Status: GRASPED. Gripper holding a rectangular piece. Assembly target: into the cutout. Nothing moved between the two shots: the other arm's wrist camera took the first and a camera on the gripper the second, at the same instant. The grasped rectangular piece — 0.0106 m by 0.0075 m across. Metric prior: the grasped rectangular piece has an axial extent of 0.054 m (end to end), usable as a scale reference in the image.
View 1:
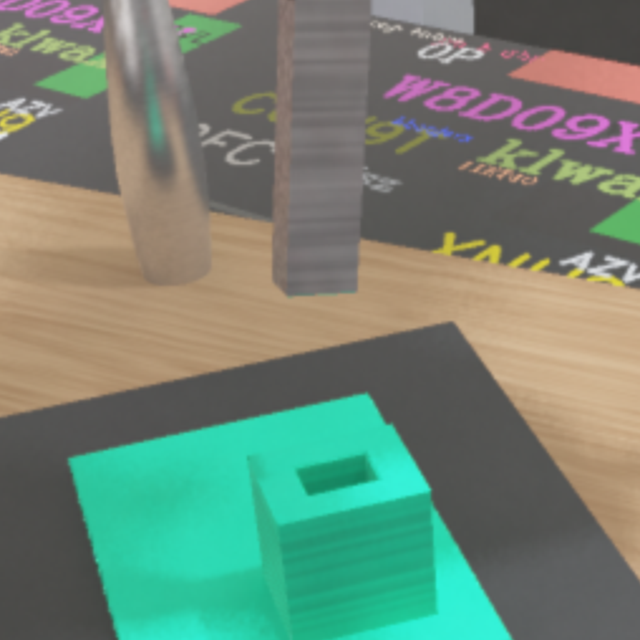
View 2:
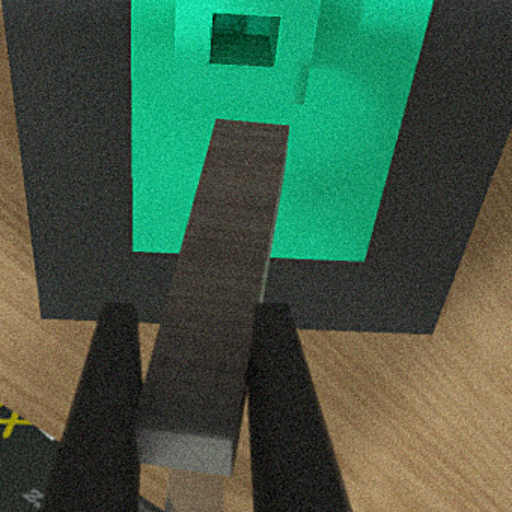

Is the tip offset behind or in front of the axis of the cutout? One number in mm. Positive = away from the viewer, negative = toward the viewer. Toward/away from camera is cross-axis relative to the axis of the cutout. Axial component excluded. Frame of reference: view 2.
+2.9
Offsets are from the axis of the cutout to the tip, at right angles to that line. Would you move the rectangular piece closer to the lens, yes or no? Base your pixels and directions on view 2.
Yes
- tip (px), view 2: (251, 143)
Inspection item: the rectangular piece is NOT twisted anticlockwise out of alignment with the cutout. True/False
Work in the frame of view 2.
False
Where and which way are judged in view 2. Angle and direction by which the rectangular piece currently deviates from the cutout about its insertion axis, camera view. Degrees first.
3° counterclockwise
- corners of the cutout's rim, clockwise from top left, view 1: (294, 467), (364, 451), (379, 478), (307, 494)
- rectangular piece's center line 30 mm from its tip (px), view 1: (322, 68)
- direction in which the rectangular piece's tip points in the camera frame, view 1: [-0.03, 0.87, 0.49]
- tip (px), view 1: (313, 287)
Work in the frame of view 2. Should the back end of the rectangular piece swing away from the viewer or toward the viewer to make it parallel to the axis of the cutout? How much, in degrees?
toward, 6°
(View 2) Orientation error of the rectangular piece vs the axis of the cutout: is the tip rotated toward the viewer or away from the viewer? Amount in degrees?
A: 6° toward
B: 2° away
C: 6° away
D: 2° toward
A
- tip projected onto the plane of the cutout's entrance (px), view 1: (331, 463)
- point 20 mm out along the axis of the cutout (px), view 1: (325, 357)
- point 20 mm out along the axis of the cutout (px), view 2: (250, 94)
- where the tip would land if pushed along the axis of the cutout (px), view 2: (242, 59)
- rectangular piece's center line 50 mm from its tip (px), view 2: (190, 420)
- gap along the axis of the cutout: 29.7 mm
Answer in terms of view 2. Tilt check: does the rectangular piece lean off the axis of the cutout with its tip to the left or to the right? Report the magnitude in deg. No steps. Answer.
right, 11°
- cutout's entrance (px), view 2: (244, 41)
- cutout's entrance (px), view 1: (336, 472)
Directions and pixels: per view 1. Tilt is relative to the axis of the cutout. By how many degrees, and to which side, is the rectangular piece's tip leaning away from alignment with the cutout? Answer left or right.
8 degrees, left
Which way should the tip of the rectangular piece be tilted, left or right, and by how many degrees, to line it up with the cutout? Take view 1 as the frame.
Right, 8 degrees
